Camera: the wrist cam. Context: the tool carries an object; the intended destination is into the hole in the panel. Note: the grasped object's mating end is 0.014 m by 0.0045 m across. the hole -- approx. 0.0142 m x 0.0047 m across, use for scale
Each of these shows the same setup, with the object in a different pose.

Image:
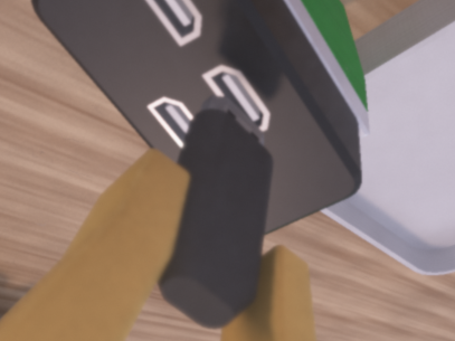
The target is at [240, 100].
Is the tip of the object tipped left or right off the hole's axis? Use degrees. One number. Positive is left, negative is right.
-1.0

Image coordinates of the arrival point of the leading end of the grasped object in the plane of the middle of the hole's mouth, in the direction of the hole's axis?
[241, 100]

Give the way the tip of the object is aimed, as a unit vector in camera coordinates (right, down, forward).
[-0.01, -0.64, 0.76]

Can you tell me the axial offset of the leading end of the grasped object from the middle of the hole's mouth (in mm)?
7.6

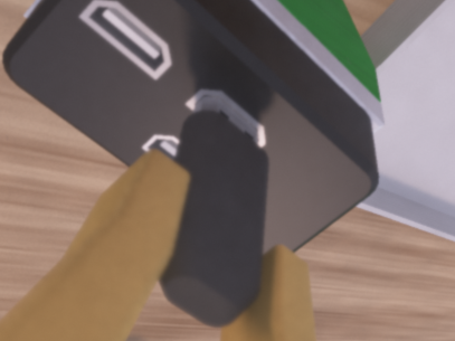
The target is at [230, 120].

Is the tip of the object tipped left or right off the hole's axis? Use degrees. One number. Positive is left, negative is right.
0.0

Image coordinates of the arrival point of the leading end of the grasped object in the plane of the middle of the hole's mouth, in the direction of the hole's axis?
[230, 120]

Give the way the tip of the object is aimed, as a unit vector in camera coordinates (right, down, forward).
[-0.05, -0.64, 0.77]

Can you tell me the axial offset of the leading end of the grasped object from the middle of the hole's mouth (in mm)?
0.2

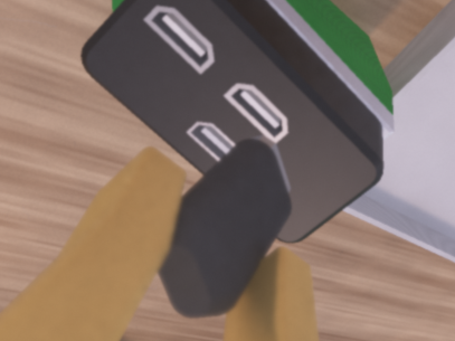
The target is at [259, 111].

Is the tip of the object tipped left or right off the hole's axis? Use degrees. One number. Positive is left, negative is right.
-9.7

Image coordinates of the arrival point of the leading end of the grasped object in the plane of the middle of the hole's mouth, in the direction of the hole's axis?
[287, 110]

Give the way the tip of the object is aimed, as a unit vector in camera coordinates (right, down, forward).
[0.15, -0.41, 0.90]

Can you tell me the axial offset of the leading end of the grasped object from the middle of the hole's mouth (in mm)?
28.2

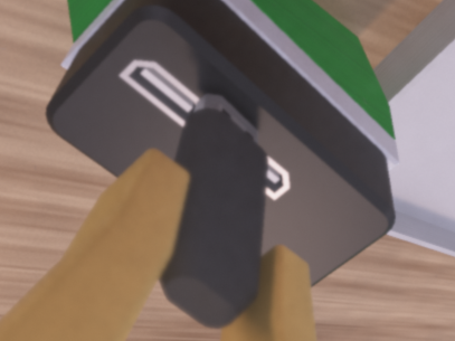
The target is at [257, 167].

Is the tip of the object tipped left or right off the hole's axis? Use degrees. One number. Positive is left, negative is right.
-0.1

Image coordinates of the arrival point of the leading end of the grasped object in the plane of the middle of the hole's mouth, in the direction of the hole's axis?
[232, 115]

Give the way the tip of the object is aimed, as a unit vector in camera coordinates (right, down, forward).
[-0.05, -0.65, 0.76]

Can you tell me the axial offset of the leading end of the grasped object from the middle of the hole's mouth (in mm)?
1.6

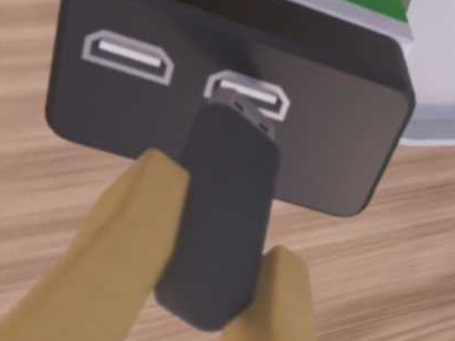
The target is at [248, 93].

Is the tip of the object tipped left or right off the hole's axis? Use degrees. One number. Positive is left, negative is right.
-5.0

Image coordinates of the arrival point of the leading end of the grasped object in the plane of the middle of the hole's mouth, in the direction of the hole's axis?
[248, 93]

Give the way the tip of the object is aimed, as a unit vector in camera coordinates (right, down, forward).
[0.04, -0.69, 0.72]

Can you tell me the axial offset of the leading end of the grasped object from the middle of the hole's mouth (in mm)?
7.3

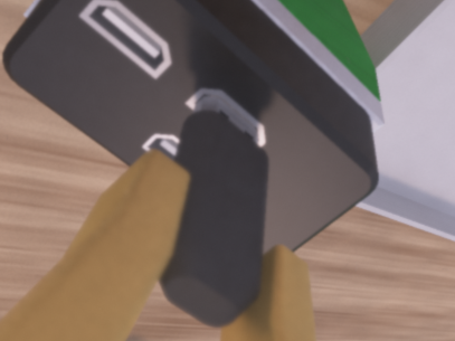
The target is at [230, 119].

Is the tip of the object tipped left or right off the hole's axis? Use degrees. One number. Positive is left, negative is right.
0.0

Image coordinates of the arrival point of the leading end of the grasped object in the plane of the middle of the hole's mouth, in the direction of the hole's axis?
[230, 119]

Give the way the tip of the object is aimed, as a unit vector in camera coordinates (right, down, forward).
[-0.05, -0.64, 0.77]

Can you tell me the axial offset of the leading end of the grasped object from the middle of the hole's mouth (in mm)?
0.3

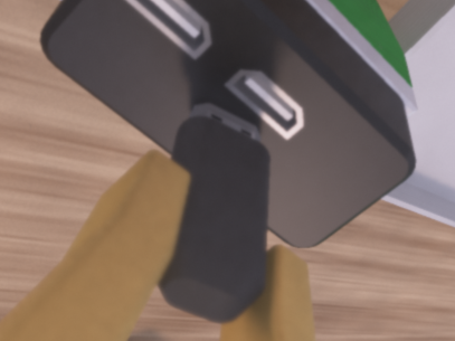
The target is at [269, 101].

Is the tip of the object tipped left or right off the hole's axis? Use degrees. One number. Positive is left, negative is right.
0.8

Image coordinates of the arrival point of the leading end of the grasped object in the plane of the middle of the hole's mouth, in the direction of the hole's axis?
[227, 122]

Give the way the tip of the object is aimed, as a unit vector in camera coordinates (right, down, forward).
[-0.07, -0.63, 0.77]

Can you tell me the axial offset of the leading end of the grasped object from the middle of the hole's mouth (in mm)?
0.4

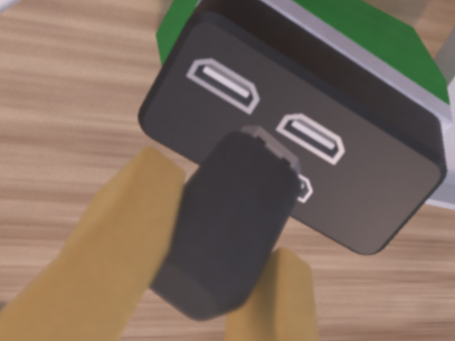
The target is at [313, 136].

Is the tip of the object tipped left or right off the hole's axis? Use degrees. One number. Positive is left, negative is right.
-8.1

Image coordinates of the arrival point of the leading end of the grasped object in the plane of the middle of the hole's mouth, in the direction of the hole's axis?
[287, 93]

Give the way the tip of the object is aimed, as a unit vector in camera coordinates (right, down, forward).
[0.16, -0.51, 0.85]

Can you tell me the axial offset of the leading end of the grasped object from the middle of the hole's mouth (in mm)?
26.4
